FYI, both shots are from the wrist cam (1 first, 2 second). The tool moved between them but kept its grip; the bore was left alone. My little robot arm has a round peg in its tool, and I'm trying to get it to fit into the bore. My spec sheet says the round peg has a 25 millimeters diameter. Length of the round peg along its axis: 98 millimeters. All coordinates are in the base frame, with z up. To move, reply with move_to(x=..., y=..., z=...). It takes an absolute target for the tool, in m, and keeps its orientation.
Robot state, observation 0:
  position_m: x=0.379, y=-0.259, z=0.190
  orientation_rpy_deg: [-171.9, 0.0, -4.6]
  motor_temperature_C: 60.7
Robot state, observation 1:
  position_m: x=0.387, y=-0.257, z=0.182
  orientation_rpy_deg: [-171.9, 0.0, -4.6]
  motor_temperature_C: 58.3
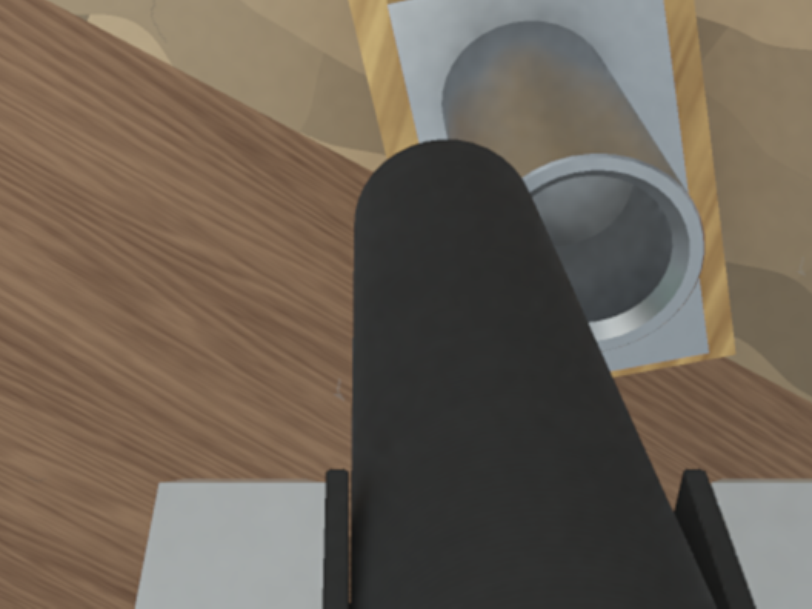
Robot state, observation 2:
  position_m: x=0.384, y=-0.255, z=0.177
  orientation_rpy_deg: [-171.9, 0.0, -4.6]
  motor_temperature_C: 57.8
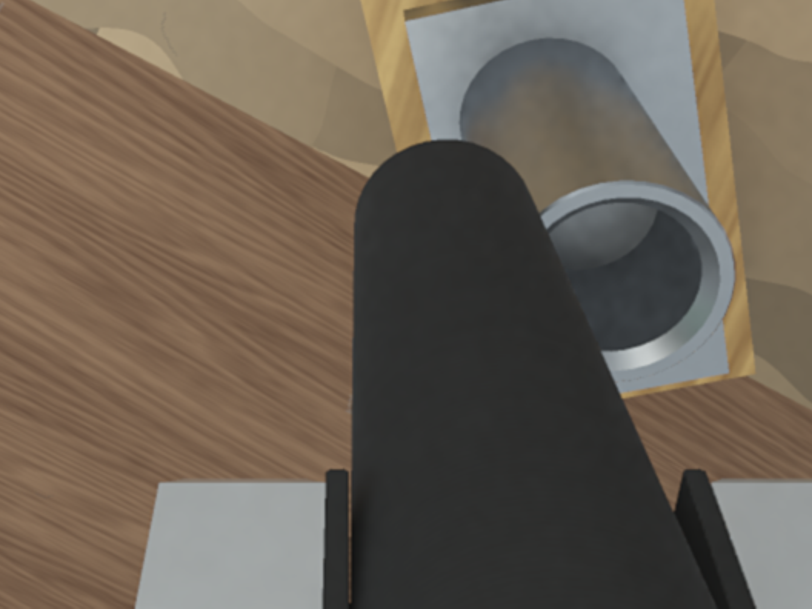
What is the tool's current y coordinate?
-0.255

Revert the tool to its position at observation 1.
move_to(x=0.387, y=-0.257, z=0.182)
